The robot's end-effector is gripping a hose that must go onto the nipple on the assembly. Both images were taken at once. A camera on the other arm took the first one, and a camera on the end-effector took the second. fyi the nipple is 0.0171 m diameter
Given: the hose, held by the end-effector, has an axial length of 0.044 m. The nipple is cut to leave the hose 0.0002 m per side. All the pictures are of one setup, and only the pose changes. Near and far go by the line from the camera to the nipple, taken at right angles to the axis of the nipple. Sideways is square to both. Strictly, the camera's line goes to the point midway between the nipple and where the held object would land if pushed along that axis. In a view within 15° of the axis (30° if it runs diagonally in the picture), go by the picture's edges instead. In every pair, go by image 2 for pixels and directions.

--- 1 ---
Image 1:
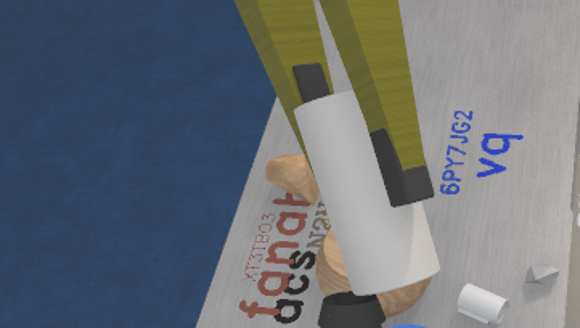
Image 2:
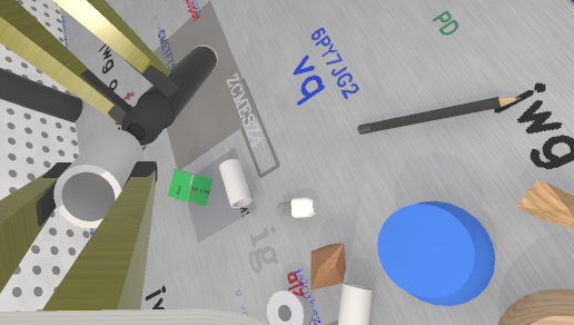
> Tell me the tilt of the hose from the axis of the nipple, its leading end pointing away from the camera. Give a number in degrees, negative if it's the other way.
14
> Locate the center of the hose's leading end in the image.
(116, 154)
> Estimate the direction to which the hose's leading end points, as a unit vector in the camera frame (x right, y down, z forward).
[0.00, -0.25, 0.97]

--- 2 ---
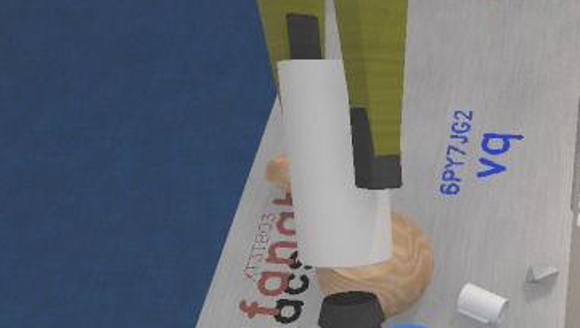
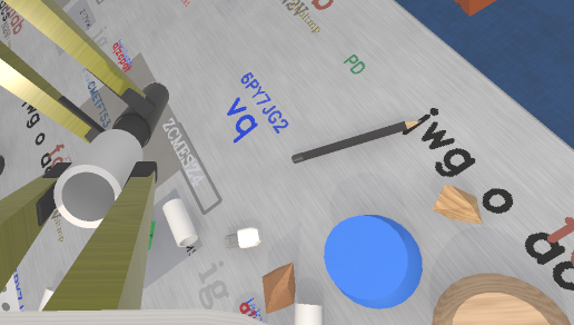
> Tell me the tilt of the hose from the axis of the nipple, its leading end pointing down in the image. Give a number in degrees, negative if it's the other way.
0
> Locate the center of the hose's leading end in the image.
(116, 154)
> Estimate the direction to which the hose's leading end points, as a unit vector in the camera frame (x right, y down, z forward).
[0.00, -0.25, 0.97]

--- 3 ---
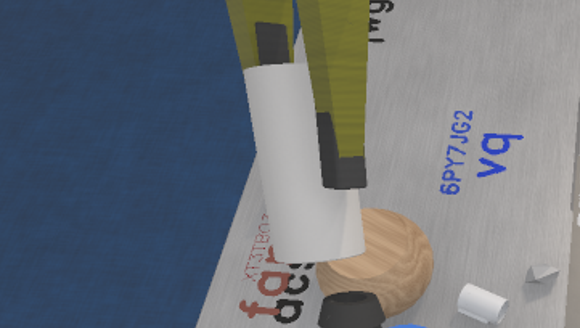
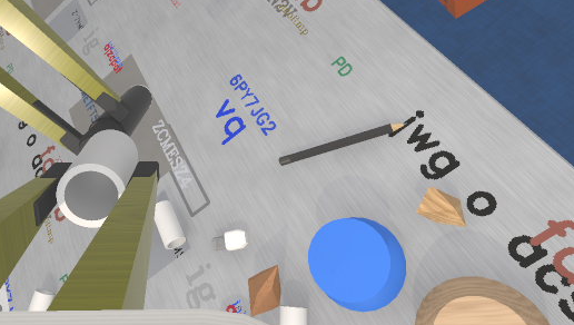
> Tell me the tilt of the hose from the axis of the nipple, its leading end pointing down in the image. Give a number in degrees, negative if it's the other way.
1
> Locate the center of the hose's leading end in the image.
(111, 154)
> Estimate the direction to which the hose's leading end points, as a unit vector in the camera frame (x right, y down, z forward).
[-0.08, -0.24, 0.97]

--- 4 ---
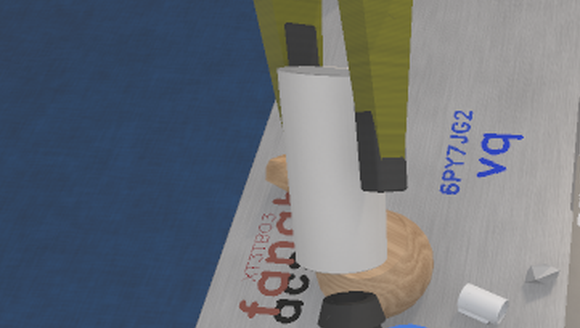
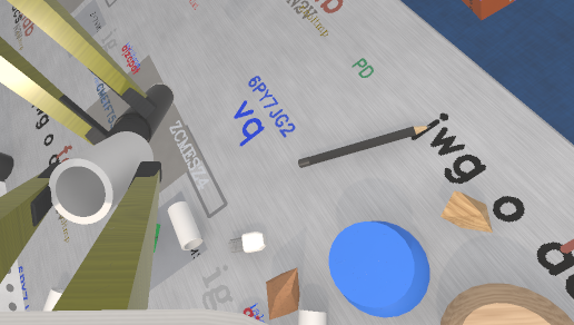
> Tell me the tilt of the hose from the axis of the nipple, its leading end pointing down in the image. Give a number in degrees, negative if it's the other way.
3
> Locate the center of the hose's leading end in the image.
(128, 157)
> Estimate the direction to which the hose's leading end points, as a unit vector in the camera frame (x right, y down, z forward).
[0.17, -0.19, 0.97]
